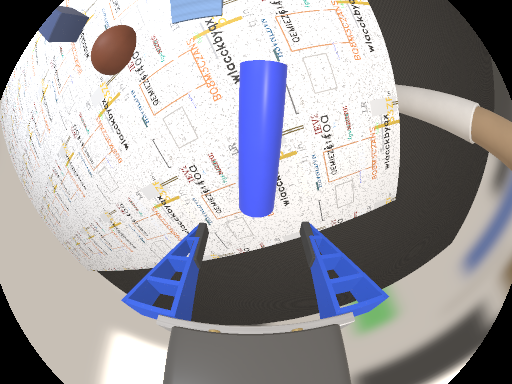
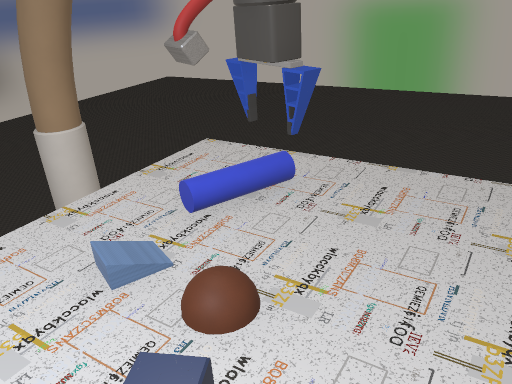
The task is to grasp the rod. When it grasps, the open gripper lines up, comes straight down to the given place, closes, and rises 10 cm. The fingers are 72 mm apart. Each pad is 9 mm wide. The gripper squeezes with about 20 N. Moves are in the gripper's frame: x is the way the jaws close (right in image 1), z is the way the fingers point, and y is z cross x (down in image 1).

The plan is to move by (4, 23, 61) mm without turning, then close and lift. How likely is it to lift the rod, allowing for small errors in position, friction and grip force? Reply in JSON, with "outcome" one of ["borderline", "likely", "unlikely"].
{"outcome": "likely"}

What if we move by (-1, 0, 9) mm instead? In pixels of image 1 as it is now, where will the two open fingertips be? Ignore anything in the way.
(208, 220) and (296, 219)

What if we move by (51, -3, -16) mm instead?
(275, 240) and (363, 233)
